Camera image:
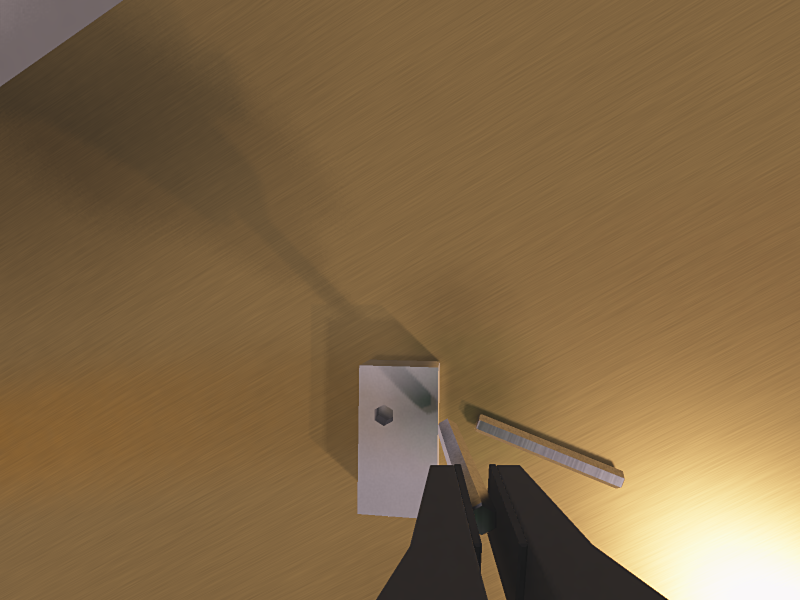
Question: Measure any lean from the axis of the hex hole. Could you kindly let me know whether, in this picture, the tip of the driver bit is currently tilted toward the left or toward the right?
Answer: The tip is tilted toward the left.

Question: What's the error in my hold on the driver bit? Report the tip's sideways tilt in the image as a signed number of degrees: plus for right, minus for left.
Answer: -7°

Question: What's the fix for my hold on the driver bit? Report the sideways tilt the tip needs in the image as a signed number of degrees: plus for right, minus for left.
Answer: 7°

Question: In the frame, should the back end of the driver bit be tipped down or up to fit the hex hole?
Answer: up

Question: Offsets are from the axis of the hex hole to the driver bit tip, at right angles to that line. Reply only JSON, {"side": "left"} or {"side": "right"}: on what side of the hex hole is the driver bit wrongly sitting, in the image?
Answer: {"side": "right"}

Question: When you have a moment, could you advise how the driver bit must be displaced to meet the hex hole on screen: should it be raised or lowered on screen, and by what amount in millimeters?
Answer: Raised, 2 mm

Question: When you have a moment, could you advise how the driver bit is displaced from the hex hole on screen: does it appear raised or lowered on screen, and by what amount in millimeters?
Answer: Lowered, 2 mm
